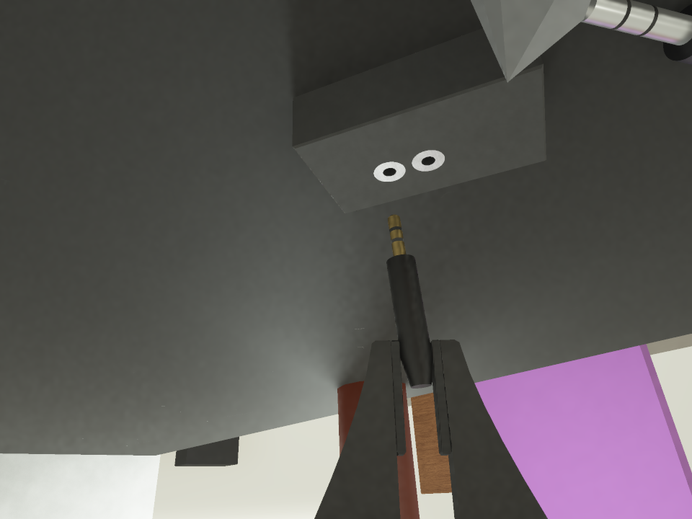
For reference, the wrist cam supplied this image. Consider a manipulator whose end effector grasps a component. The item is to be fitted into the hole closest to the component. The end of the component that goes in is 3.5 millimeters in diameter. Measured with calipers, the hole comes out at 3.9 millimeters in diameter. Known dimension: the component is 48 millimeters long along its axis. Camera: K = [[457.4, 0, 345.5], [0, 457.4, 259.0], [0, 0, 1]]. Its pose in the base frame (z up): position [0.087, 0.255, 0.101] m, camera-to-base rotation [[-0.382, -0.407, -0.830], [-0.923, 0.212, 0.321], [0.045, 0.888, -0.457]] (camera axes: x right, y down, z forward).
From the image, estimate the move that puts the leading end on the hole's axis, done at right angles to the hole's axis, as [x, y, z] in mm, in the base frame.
[3.5, -1.2, 0.0]

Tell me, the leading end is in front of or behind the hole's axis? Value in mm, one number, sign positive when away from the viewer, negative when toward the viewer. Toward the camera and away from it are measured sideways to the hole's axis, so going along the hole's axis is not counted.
4

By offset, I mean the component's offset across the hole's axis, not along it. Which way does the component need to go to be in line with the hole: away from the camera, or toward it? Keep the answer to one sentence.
It needs to go toward the camera.

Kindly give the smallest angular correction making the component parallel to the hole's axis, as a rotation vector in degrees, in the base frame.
[-2, 2, 0]

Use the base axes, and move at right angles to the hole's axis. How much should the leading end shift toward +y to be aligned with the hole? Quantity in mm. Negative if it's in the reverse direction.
-1

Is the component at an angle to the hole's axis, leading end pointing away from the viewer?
No

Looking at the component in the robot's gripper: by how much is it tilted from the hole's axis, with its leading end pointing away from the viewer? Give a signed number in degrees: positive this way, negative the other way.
-2

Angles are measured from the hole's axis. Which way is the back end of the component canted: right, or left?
It's canted right.

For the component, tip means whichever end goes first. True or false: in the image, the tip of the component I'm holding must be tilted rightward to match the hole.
True

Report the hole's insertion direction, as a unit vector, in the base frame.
[0.00, 0.00, -1.00]

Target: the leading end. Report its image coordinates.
(393, 216)

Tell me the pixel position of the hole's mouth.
(389, 172)

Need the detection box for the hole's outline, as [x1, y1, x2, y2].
[382, 167, 396, 176]

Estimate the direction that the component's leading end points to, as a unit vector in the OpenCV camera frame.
[-0.10, -0.90, 0.43]

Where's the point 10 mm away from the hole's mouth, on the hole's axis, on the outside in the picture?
(392, 200)

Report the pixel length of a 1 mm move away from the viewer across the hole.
2.1

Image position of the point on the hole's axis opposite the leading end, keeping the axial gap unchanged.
(393, 209)

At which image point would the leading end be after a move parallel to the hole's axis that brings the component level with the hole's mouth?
(389, 179)

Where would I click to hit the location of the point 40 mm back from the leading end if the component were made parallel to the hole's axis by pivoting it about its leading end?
(408, 354)
